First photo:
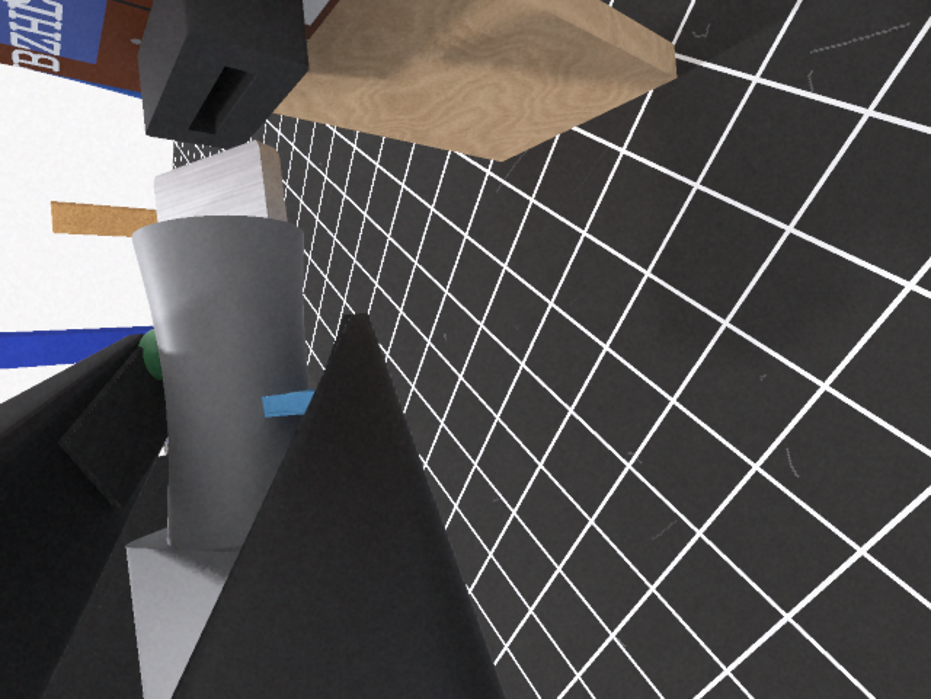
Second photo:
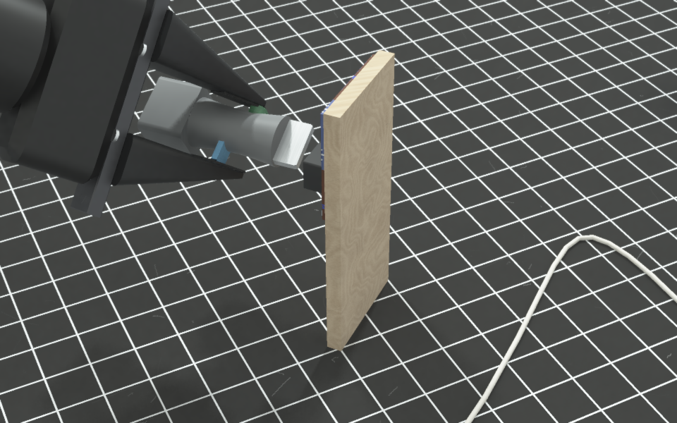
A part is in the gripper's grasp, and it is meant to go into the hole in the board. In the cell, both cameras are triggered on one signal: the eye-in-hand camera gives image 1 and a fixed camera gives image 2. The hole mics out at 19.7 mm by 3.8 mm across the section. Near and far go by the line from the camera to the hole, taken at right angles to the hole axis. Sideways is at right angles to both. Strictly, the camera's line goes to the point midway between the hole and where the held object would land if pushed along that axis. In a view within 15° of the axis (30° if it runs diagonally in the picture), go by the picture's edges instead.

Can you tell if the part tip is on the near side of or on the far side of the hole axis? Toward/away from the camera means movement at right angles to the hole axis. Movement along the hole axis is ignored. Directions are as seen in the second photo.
Far side

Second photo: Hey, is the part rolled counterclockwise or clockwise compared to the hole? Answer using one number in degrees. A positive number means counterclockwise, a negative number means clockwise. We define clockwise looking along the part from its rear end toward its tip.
-28

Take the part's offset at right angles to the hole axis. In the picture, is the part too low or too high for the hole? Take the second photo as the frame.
It's too high in the picture.

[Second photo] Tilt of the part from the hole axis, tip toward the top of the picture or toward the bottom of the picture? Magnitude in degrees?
Up, 2°

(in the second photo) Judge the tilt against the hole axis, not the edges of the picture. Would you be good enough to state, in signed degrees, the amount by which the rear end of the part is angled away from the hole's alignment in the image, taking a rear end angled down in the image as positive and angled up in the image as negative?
+2°

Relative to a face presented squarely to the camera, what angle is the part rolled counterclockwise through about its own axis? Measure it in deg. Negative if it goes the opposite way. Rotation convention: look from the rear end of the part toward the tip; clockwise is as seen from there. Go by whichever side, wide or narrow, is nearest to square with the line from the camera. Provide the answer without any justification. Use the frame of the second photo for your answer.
25

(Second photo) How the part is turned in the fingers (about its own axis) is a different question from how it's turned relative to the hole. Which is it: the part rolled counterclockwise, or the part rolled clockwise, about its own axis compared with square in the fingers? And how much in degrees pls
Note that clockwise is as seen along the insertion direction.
Counterclockwise, 19°

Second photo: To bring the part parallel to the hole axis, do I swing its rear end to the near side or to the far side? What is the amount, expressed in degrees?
Far side, 1°

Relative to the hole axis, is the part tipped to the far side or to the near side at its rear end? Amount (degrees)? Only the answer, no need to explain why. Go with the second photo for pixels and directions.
Near side, 1°
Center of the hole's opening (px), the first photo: (219, 104)
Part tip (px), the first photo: (213, 162)
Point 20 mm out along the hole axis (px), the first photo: (234, 253)
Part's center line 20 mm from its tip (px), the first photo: (231, 308)
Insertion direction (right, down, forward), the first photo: [-0.09, -1.00, -0.01]
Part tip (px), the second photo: (305, 147)
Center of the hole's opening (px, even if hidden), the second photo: (319, 156)
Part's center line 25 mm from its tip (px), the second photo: (250, 134)
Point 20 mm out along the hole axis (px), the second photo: (275, 144)
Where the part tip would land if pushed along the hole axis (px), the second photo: (321, 151)
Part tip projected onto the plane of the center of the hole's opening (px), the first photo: (208, 108)

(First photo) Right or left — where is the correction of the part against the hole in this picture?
Right

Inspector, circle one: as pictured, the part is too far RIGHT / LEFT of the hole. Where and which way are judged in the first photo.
Left
